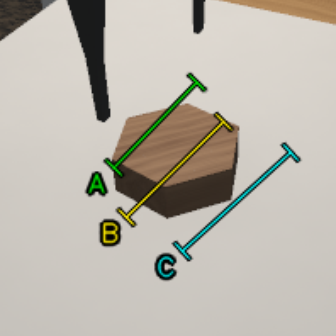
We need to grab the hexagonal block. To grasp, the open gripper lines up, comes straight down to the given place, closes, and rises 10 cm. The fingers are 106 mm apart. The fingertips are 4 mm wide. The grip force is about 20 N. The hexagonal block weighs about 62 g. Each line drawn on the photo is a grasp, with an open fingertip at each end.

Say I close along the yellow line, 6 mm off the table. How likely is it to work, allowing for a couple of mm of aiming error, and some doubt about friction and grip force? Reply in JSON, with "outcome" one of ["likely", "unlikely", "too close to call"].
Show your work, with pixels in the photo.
Open fingertips: (126, 217) and (223, 121)
Way in: clear.
The fingers overlap it by 18 mm from their tips.
Width at the pads: 70 mm
Once gripped, the pads press on it about 5° from head-on.
Weight: about 62 g
Center of mass: (177, 157), 1 mm horizontally from the middle of where it's gripped
The pads can hold that.
Answer: {"outcome": "likely"}
